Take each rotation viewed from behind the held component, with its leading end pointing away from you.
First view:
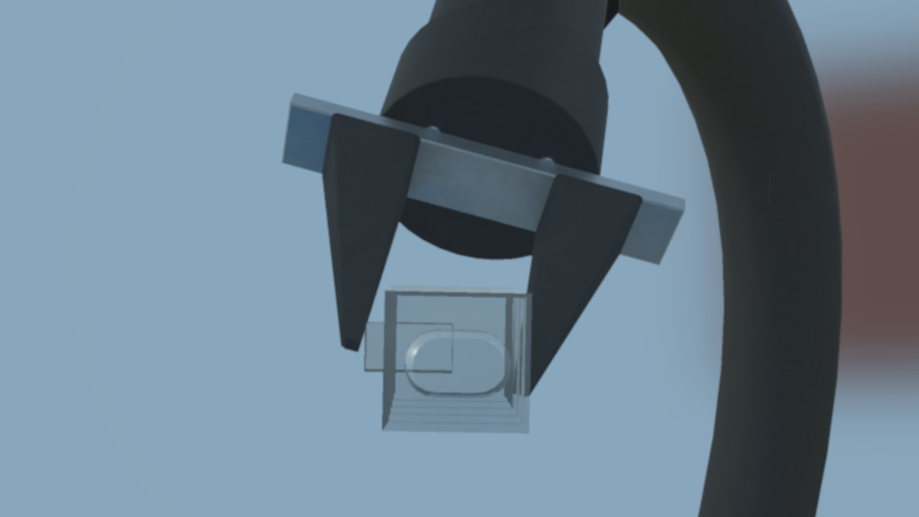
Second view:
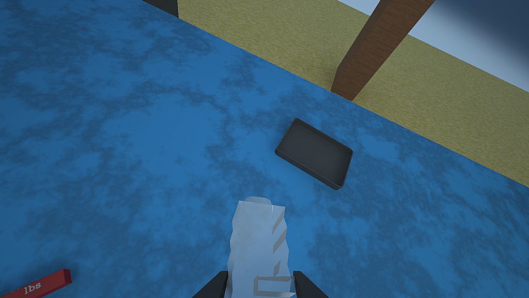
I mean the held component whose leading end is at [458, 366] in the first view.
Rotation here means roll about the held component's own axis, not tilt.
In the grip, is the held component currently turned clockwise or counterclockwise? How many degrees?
14 degrees clockwise

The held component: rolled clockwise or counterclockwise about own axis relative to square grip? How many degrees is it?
14 degrees clockwise

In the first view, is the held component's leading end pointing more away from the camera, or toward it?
toward
